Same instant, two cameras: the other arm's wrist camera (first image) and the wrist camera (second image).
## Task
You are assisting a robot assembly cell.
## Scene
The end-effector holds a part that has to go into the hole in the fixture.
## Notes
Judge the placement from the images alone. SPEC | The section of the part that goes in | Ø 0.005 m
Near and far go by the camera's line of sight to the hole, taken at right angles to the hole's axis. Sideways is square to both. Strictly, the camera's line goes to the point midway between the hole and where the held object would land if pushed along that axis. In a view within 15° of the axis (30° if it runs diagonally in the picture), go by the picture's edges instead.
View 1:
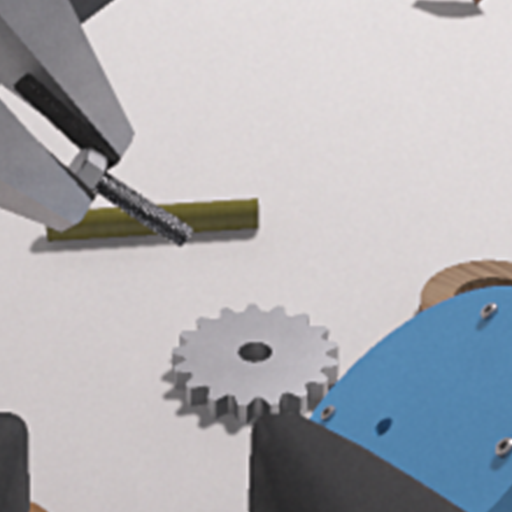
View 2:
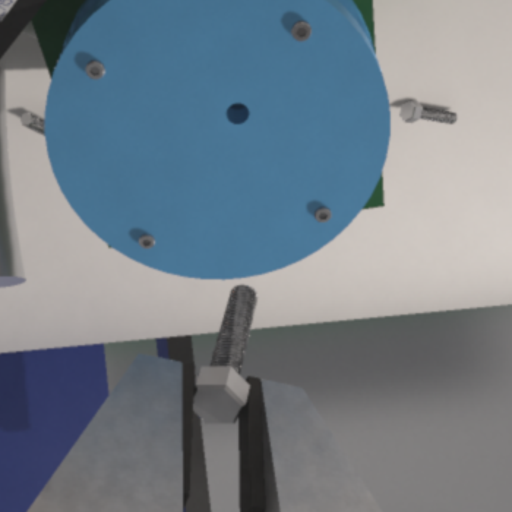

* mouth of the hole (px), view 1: (383,426)
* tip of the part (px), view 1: (184,237)
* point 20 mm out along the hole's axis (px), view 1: (324,373)
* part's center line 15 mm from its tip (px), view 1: (126,199)
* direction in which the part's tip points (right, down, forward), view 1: [0.76, 0.46, 0.46]
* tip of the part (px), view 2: (244,295)
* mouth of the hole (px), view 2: (237,113)
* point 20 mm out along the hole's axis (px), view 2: (238,158)
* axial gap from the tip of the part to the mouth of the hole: 64.8 mm
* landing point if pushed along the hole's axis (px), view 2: (239,116)
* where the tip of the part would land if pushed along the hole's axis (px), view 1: (385,424)

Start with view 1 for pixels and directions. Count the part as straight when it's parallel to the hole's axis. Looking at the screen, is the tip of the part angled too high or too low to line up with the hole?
Too high

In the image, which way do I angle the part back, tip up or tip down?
Tip down

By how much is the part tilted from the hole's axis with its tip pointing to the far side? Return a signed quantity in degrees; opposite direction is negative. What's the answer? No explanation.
6

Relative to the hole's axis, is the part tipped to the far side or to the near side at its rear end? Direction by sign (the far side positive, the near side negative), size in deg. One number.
-6

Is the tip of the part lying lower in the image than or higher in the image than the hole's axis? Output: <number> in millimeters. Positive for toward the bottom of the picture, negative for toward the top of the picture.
-0.8

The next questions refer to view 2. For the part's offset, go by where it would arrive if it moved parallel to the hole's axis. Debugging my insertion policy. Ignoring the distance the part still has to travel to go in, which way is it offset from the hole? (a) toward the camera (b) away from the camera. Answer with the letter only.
b
